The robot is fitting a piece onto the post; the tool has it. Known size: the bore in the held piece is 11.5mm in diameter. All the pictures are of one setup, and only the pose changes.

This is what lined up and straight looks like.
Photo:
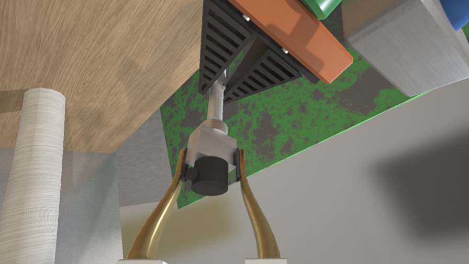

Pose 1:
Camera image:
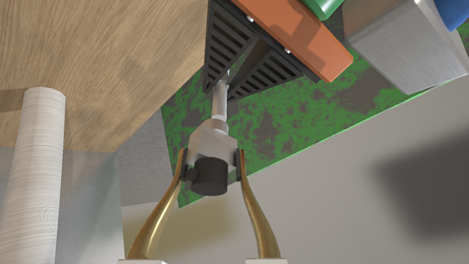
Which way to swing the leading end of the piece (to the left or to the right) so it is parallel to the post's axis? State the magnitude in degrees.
Left, 1 deg

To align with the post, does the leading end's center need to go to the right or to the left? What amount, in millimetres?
Right, 2.2 mm

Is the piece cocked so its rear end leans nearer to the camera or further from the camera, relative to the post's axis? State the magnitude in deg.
Further, 2 deg

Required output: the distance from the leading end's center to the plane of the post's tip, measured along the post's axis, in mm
9.1 mm

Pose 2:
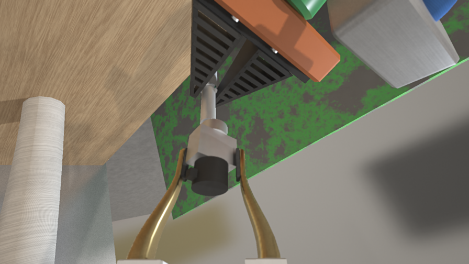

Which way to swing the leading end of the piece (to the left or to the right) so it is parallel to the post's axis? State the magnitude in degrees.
Left, 3 deg

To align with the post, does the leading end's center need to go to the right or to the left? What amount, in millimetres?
Left, 4.2 mm

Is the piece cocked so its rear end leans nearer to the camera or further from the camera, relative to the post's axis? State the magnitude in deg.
Further, 2 deg

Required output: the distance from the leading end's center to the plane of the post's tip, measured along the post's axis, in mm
3.8 mm

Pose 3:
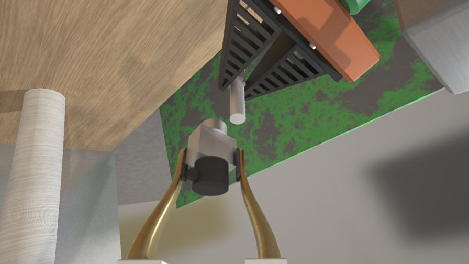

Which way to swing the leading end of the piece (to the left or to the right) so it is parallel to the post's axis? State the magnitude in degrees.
Right, 1 deg

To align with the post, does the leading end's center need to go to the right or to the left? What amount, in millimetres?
Right, 16.0 mm

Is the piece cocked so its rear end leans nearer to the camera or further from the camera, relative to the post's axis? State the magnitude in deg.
0 deg

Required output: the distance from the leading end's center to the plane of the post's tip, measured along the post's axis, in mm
3.0 mm
